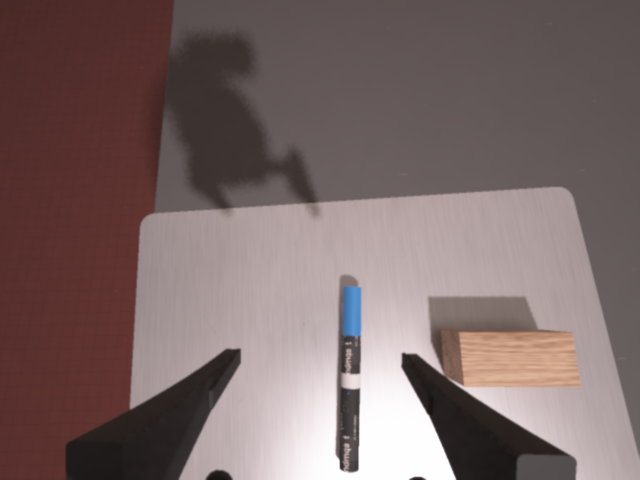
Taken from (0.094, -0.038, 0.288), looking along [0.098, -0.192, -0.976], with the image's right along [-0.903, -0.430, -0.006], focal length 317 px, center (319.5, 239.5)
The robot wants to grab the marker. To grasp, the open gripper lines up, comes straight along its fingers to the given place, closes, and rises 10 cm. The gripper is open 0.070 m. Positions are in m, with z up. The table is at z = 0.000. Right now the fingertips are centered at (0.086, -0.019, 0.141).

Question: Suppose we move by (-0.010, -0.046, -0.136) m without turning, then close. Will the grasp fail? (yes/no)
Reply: no

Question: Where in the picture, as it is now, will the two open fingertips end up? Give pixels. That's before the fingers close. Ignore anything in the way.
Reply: (314, 289) and (393, 291)

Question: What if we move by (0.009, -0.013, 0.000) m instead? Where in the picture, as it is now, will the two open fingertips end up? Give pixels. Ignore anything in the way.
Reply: (237, 319) and (393, 323)

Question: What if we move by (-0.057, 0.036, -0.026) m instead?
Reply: (324, 472) and (471, 477)

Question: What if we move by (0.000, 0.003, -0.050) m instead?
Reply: (259, 348) and (378, 351)

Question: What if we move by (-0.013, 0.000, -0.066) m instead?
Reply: (285, 350) and (394, 353)

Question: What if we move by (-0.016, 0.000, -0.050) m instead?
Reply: (286, 356) and (406, 359)

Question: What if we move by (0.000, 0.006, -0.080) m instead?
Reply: (265, 347) and (369, 350)

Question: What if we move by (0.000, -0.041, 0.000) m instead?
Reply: (283, 271) and (435, 274)

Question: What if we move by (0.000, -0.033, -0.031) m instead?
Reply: (283, 290) and (410, 293)
